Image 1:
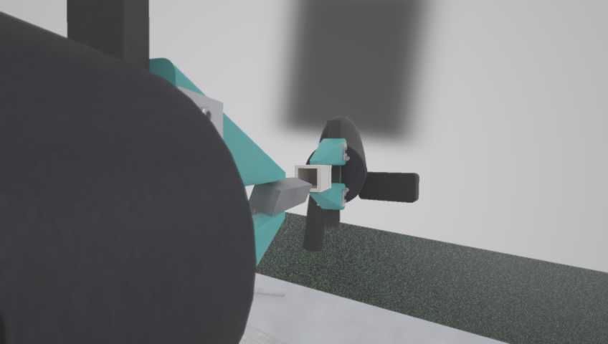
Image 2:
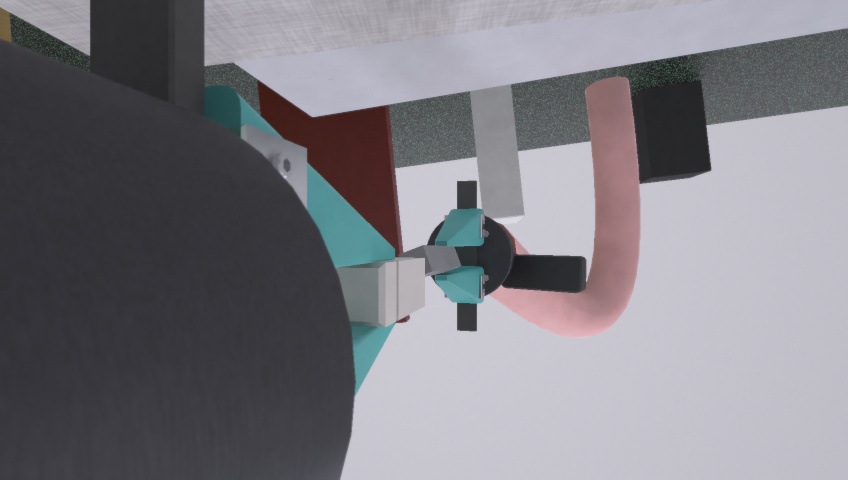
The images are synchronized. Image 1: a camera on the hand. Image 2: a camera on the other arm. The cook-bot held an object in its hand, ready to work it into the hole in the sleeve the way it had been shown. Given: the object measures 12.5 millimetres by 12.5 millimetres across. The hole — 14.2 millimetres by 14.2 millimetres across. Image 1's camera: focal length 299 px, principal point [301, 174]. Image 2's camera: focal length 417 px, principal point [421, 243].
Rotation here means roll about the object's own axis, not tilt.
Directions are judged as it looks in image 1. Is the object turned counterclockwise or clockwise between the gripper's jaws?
clockwise

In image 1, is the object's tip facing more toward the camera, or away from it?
away

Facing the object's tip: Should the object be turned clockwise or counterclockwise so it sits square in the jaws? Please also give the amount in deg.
clockwise, 21°

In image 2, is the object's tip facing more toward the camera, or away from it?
toward

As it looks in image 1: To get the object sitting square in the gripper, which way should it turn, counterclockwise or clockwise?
counterclockwise
